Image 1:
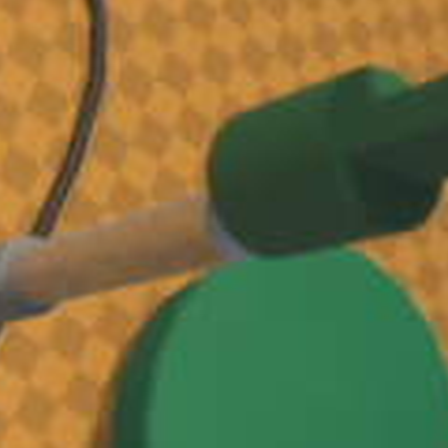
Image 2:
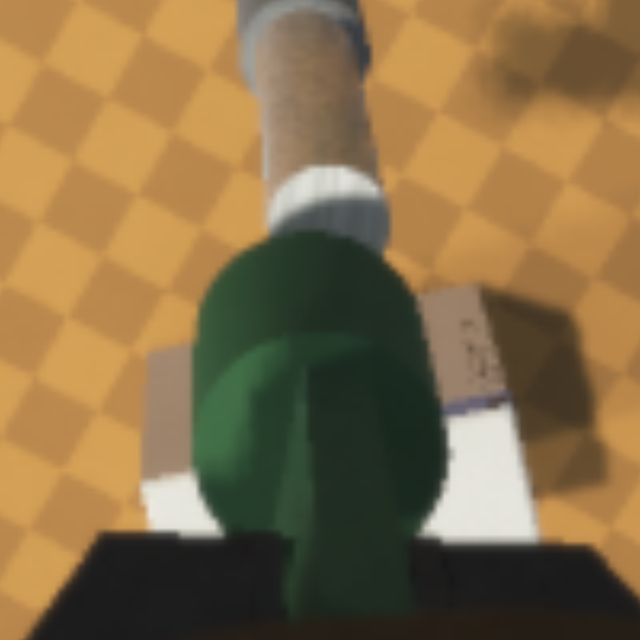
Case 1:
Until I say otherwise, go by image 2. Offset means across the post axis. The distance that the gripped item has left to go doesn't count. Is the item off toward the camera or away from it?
away

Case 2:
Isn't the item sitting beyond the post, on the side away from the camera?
Yes

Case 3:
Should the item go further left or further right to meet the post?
right
